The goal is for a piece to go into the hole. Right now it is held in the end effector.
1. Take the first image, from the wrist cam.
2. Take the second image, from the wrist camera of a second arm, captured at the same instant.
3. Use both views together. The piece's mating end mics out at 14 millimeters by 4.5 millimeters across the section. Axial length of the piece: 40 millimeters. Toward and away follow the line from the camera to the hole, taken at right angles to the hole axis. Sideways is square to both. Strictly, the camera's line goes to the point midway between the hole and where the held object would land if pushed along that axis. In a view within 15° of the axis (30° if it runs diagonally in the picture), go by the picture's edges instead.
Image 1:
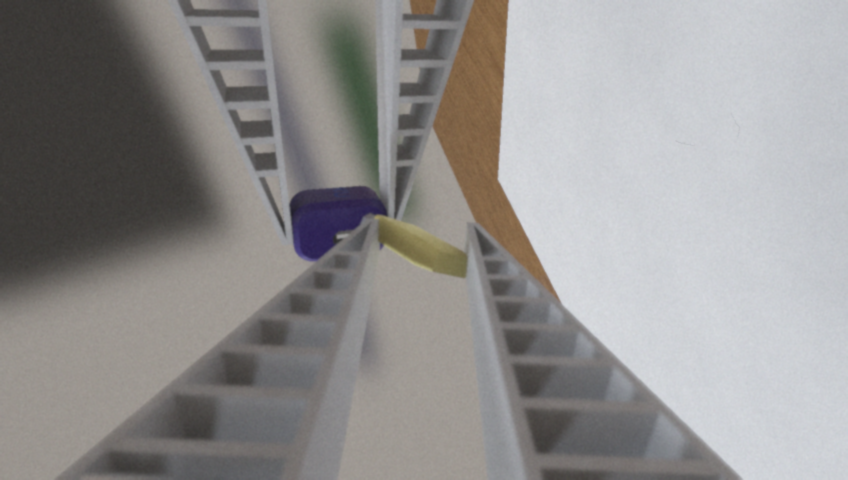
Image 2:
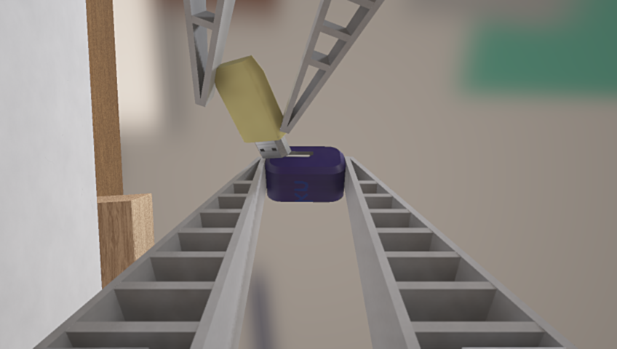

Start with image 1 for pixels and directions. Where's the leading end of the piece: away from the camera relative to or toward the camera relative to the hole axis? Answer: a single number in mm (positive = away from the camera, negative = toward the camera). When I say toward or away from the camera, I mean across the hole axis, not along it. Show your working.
Image 1: tip at (378, 221), hole at (353, 236)
Image 2: tip at (275, 155), hole at (296, 154)
Let g be the gap along the axis, d the offset away from image 1's camera, and s the offset to the right in image 1
s ≈ 10.1 mm
In image 1 it looks -1.0 mm out along the axis: 0.45 g + 0.89 d - 0.06 s = -1.0
In image 2 it looks -0.5 mm out along the axis: 0.88 g + 0.44 d - 0.17 s = -0.5
Solving: g = 2.1 mm, d = -1.5 mm
So: -1.5
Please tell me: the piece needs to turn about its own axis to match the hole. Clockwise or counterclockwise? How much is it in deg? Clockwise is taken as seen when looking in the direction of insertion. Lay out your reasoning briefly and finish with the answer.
Across its tip, its midline runs from (375, 227) to (380, 216)
Matched to the hole, that would run from (378, 227) to (378, 216)
So it's rolled about 27° clockwise
So: 27 degrees counterclockwise
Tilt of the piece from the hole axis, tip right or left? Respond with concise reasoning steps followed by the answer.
Tip at (378, 221)
30 mm back along its center line: (432, 253)
If it were straight, that would be at (401, 261)
The difference has a component of 31.5 px right
At about 3.31 px/mm, that's 31.5 / 3.31 = 9.5 mm
Its tail end leans asin(9.5 / 30) = 18° that way, so its tip points left
So: Left
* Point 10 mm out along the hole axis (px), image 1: (358, 248)
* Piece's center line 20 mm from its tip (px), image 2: (254, 112)
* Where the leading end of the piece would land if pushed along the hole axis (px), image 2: (275, 160)
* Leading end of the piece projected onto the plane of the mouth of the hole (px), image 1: (376, 219)
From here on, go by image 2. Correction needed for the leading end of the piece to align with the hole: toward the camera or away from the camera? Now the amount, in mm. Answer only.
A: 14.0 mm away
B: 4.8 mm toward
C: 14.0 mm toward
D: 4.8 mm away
D
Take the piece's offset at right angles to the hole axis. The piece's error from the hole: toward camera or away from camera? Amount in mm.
Toward camera, 4.8 mm.
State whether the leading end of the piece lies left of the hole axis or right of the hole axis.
Left
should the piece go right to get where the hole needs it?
yes
